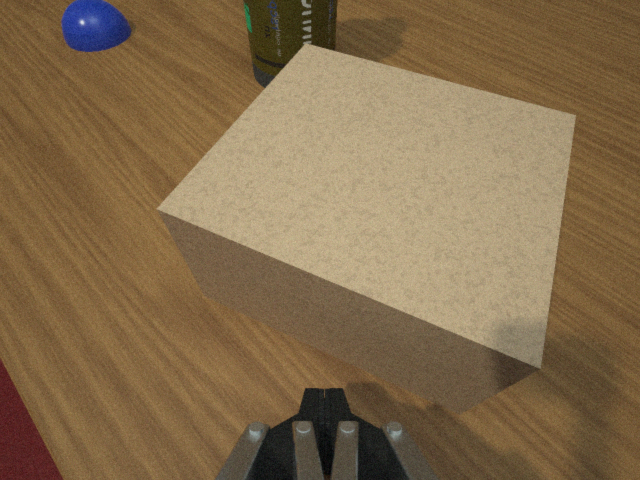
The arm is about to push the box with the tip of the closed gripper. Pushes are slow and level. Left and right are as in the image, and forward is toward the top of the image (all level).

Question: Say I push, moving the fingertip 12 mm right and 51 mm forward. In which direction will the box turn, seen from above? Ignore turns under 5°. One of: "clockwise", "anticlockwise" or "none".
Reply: none

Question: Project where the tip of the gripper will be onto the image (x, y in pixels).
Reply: (349, 293)
